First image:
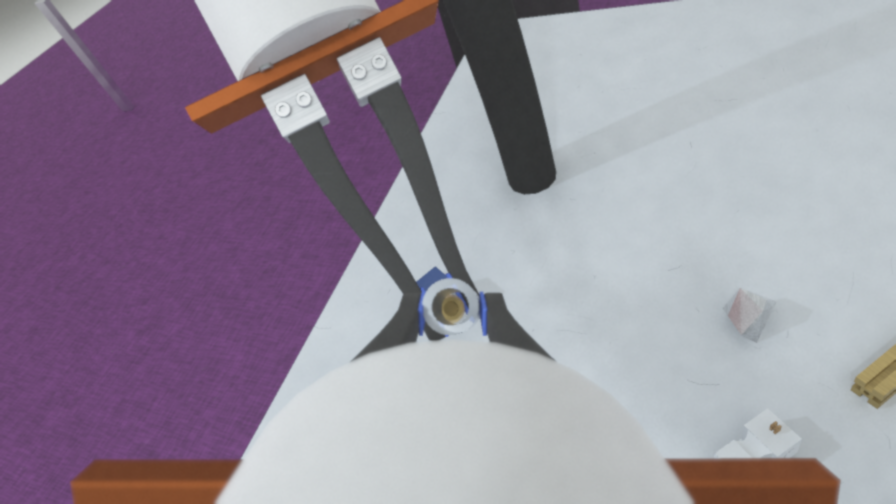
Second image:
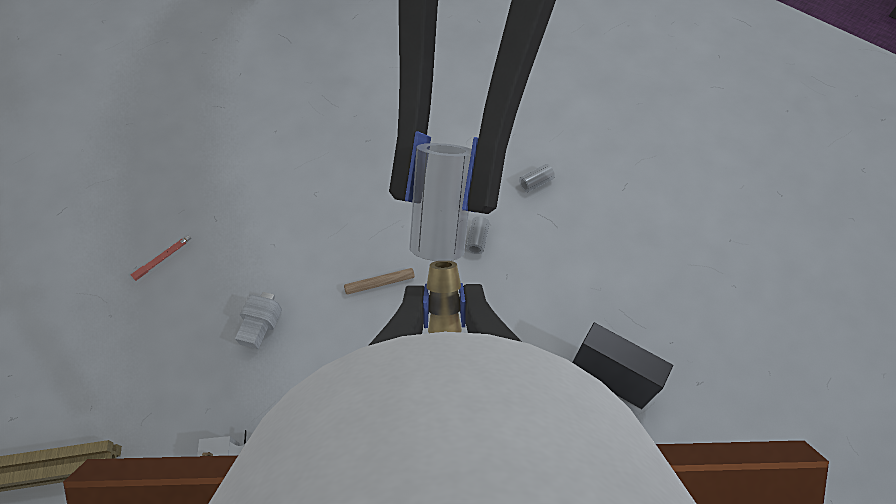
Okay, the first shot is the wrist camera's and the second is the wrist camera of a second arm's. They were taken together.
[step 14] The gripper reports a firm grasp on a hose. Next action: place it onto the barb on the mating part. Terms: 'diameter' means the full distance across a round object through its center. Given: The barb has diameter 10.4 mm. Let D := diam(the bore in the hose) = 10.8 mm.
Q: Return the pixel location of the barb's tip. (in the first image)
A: [451, 308]
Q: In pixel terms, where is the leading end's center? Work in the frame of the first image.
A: [457, 308]
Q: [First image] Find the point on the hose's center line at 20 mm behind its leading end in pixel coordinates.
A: [452, 307]
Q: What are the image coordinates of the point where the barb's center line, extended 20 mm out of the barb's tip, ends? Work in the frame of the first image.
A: [453, 307]
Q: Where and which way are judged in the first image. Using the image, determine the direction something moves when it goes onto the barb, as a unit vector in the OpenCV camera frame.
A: [-0.04, 0.11, 0.99]
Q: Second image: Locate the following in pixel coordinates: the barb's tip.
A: [443, 264]
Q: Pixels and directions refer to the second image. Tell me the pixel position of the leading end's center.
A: [436, 251]
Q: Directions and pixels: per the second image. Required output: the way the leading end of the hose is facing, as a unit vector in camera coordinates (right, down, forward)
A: [-0.09, 0.93, 0.37]
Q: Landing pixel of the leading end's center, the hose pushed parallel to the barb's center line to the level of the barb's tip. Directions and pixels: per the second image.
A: [437, 263]
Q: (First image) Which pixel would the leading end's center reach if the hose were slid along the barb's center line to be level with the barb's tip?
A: [456, 308]
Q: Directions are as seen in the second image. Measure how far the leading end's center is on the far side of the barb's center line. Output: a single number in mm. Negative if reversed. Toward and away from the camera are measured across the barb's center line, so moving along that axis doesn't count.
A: 1
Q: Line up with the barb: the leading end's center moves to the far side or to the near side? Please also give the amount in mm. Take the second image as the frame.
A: Near side, 1 mm
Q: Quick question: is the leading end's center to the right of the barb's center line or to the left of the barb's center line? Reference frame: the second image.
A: Left
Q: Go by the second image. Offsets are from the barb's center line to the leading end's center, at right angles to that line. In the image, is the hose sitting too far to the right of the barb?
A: No
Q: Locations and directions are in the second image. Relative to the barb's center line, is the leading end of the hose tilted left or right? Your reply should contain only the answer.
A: Left
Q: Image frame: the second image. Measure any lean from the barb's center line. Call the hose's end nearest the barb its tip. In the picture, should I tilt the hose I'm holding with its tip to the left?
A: No
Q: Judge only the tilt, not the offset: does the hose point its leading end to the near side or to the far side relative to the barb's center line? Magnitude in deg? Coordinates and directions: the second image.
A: Far side, 3°
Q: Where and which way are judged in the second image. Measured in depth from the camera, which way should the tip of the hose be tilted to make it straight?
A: Toward the camera
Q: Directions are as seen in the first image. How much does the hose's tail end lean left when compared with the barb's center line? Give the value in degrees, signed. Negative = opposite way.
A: 7
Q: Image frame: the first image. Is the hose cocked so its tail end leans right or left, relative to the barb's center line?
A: Left
